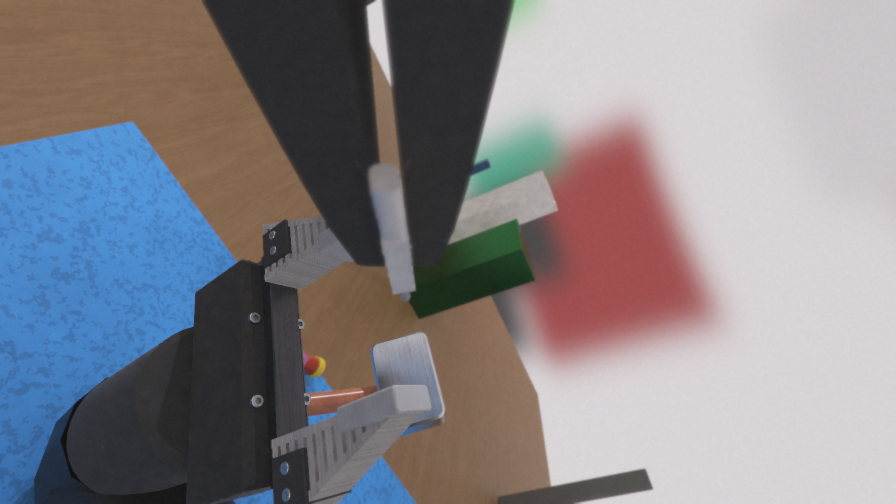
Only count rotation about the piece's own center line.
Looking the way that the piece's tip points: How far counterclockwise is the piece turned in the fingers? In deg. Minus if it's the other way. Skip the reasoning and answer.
11
